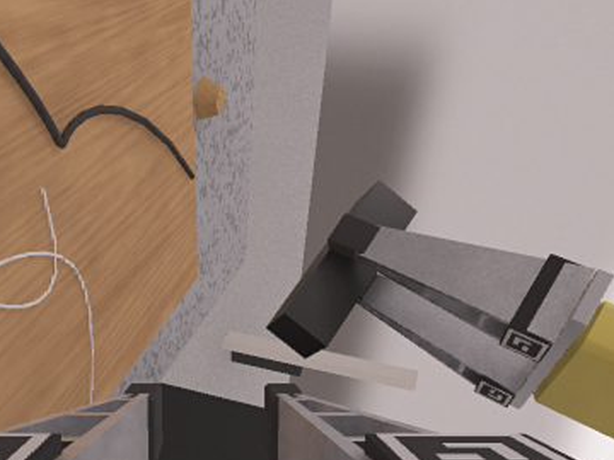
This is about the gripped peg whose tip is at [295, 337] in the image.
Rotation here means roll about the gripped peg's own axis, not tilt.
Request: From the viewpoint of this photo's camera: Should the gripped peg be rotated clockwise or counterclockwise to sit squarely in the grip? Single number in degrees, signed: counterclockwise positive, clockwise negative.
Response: 28
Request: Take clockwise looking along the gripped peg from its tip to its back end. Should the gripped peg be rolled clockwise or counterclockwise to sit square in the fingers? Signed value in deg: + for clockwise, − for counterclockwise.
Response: -28
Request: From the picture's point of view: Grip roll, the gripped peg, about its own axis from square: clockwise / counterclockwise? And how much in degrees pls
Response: clockwise, 28 deg
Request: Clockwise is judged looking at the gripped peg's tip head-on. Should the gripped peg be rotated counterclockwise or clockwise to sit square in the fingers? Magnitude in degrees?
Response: counterclockwise, 28 deg
